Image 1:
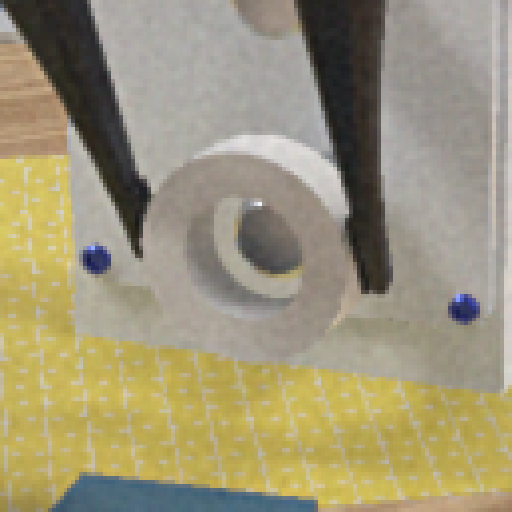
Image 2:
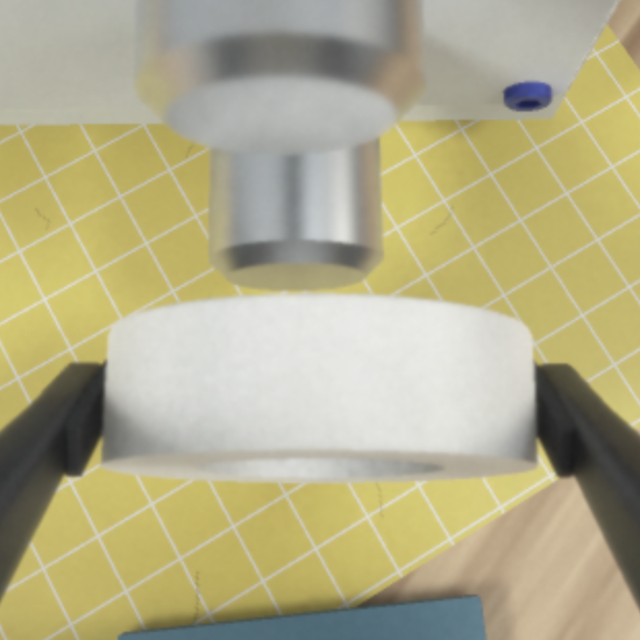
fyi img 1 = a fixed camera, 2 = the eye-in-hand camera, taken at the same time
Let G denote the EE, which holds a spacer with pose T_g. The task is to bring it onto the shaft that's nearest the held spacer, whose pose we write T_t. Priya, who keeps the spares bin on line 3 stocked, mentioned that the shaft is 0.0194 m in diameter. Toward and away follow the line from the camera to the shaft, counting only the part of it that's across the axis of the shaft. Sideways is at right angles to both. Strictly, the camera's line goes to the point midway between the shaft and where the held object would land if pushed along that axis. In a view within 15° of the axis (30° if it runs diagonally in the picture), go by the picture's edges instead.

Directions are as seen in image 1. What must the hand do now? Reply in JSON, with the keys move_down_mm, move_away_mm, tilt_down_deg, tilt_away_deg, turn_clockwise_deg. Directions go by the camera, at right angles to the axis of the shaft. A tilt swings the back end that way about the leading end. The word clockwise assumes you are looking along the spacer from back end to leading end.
{"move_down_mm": 0.4, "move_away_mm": 4.1, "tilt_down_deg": 2, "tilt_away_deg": 0, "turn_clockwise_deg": 0}
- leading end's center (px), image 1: (271,238)
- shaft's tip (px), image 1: (273,239)
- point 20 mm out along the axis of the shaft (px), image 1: (233,272)
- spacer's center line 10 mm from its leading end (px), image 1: (250,253)
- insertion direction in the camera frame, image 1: [0.24, -0.32, 0.92]
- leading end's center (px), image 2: (321,338)
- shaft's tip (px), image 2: (296,278)
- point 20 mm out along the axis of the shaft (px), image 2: (297,464)
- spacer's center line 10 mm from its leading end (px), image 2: (320,434)
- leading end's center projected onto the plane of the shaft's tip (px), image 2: (320,271)
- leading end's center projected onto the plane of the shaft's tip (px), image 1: (285,226)
